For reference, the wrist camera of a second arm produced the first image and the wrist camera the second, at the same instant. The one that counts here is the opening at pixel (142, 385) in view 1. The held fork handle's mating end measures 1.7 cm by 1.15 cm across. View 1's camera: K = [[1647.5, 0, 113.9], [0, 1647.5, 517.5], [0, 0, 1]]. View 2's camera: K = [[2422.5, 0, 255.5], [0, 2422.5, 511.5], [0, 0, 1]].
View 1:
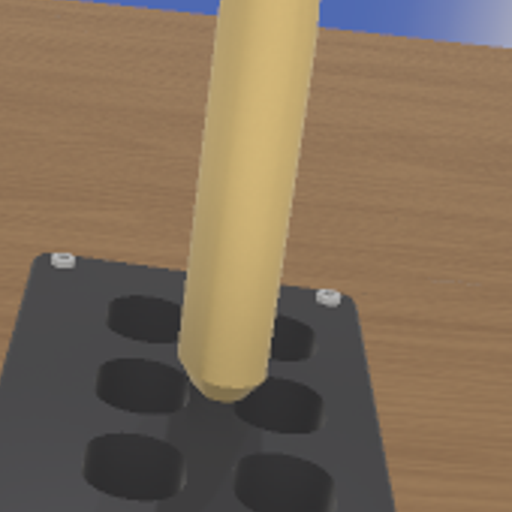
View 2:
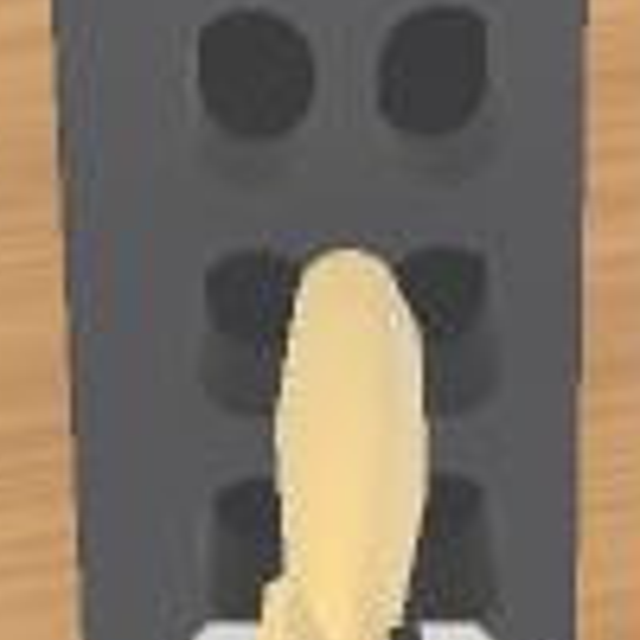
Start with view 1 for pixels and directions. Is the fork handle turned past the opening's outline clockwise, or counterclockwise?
counterclockwise
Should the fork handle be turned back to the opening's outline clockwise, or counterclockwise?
clockwise
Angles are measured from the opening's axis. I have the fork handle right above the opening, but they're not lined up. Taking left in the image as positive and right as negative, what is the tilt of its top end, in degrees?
2°
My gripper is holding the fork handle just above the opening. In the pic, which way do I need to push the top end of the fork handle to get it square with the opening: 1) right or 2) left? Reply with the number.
1
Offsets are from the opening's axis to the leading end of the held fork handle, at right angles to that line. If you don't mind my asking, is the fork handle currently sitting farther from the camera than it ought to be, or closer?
farther
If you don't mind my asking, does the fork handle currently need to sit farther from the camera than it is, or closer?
closer
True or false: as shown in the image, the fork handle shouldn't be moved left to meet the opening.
False
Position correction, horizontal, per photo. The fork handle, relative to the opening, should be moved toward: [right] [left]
Left
